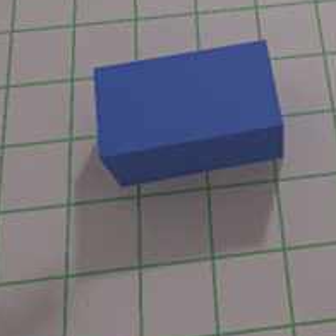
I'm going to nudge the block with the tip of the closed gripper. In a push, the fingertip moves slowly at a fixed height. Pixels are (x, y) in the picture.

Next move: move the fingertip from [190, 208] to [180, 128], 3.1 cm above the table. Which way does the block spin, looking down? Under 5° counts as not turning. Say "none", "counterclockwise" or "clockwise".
clockwise
